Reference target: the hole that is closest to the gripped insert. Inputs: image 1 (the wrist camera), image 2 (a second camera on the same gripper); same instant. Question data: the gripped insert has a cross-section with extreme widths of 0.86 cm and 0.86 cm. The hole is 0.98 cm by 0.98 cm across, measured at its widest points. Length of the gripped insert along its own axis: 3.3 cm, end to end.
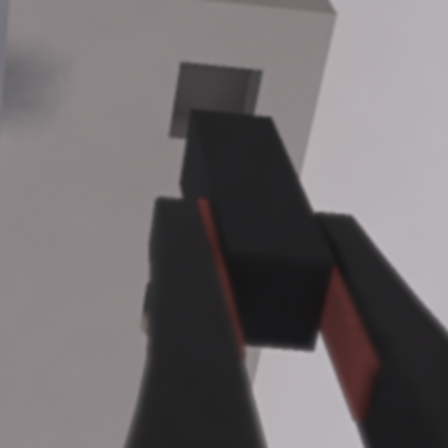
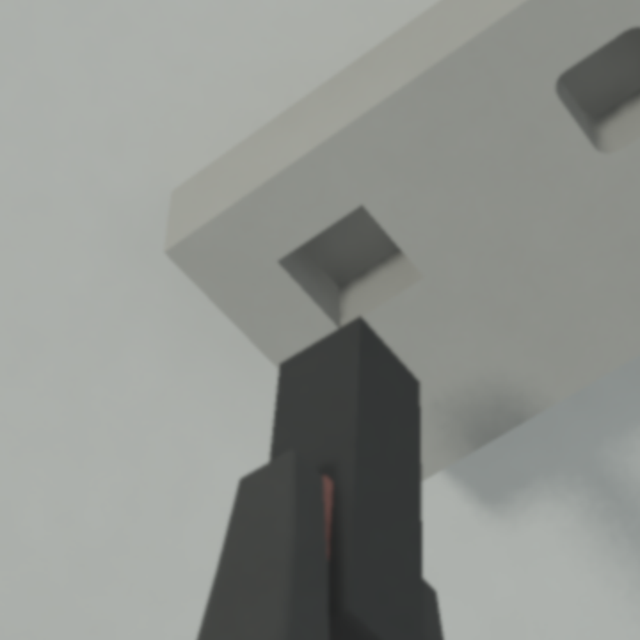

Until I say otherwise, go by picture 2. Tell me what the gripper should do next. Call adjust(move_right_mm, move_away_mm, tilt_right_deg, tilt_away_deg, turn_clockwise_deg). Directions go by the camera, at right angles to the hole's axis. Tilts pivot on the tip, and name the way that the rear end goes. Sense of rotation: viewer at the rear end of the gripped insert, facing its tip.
adjust(0.6, -0.9, 3, -1, 0)
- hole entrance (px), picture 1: [215, 104]
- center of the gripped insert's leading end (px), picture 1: [224, 150]
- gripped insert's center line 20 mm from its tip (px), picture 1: [250, 231]
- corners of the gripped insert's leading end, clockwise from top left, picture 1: [190, 108], [271, 116], [257, 190], [179, 183]
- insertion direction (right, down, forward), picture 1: [0.02, -0.50, 0.86]
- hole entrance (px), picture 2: [351, 269]
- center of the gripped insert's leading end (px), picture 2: [350, 372]
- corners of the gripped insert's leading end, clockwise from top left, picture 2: [279, 363], [360, 315], [420, 382], [340, 427]
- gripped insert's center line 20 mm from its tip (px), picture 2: [342, 536]
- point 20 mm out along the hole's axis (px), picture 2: [358, 399]
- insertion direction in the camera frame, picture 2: [-0.05, -0.61, 0.79]
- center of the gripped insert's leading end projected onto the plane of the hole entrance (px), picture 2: [345, 278]
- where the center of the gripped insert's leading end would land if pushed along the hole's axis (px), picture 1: [212, 96]
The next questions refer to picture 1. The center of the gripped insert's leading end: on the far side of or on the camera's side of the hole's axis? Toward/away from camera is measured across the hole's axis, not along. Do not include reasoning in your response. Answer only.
camera's side
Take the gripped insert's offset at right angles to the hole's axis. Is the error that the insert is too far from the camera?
No
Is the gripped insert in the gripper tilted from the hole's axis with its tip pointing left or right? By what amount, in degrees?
2.0° left
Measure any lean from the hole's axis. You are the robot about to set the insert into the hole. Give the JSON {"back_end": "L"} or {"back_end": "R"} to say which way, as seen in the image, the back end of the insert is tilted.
{"back_end": "R"}
